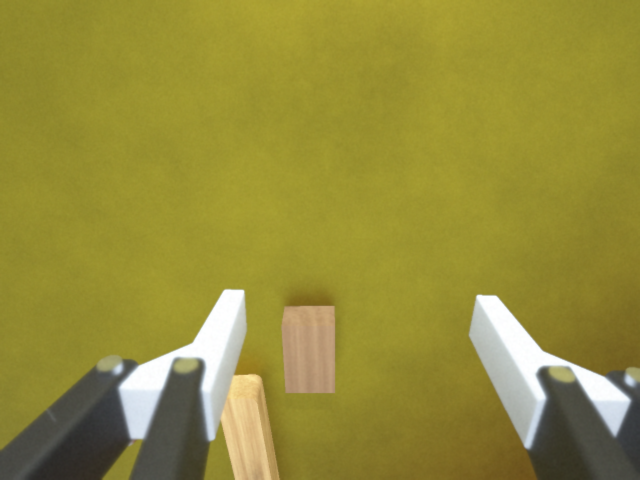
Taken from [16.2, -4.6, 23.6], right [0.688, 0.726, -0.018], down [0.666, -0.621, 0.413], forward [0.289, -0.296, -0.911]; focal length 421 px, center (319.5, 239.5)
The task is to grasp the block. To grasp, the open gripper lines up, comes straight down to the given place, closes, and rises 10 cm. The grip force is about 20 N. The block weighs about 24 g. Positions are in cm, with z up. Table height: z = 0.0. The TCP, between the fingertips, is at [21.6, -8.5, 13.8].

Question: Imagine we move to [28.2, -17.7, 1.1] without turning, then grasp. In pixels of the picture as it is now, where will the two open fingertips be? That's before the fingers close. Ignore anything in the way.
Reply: [259, 342] and [354, 344]

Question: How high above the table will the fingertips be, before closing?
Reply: 1.1 cm

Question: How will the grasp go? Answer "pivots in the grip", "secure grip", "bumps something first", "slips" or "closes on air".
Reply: secure grip

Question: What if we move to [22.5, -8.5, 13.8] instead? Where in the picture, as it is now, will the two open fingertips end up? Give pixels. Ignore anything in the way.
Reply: [266, 329] and [489, 334]

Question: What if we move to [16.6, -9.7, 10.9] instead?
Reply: [117, 181] and [317, 184]

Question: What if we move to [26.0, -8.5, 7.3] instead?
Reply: [343, 289] and [484, 292]

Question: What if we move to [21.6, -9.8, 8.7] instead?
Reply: [245, 257] and [403, 260]

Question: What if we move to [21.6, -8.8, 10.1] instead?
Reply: [258, 257] and [433, 261]

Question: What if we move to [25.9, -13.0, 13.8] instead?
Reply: [249, 465] and [435, 470]

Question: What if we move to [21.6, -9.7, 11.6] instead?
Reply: [232, 293] and [421, 297]
